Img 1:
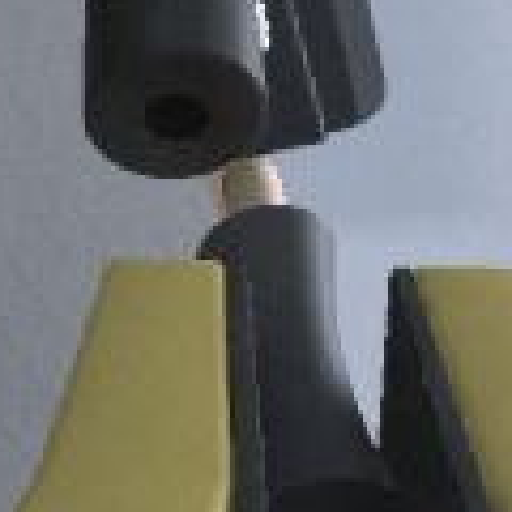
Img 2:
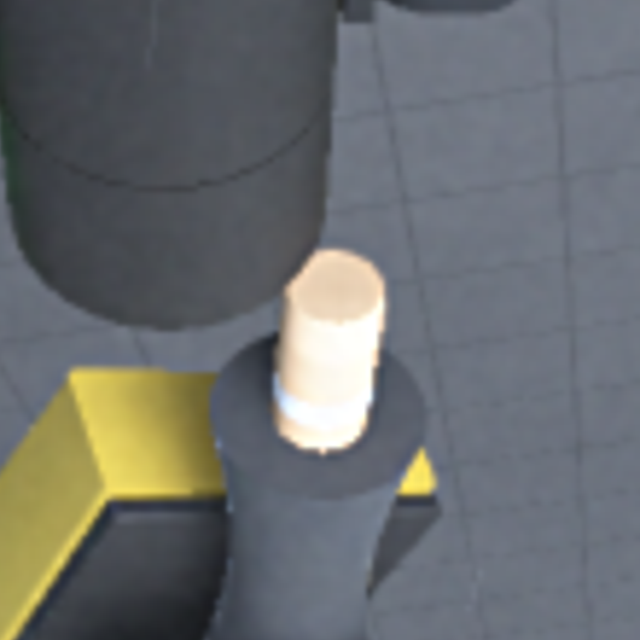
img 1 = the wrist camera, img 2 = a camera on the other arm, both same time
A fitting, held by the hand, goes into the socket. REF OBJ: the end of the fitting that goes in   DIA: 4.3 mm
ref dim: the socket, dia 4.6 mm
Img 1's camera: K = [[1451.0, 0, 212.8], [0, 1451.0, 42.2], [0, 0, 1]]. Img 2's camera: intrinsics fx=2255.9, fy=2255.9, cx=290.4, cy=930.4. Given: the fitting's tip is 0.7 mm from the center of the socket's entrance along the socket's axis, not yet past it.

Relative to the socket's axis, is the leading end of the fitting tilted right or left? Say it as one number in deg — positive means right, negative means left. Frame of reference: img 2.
2.5
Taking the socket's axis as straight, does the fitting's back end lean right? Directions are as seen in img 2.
No
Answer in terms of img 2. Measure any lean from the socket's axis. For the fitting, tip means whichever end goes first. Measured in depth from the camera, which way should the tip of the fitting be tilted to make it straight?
Toward the camera
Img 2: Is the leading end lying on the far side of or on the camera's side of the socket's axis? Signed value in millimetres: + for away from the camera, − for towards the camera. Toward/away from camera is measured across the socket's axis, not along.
-3
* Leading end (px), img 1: (248, 179)
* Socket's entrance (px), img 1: (175, 119)
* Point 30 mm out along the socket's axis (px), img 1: (192, 493)
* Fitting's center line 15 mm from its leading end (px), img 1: (282, 333)
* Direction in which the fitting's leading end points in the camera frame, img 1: [-0.13, -0.60, 0.79]
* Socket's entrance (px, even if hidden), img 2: (167, 205)
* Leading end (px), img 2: (334, 287)
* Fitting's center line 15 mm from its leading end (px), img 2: (306, 510)
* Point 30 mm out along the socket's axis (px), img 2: (179, 575)
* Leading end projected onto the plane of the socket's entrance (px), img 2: (335, 277)
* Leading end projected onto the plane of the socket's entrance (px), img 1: (248, 172)
